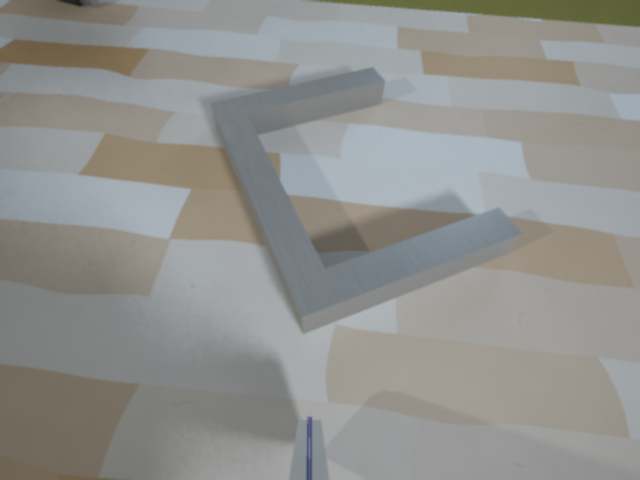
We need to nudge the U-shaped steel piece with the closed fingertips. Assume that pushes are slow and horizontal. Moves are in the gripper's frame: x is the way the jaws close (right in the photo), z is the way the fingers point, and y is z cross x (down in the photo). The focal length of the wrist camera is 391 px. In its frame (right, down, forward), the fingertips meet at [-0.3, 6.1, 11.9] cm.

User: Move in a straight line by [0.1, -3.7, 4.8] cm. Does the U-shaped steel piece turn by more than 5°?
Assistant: No.

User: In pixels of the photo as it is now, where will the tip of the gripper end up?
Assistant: [312, 270]

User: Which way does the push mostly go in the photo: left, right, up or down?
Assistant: up

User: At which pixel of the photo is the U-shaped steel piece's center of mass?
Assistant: [318, 179]
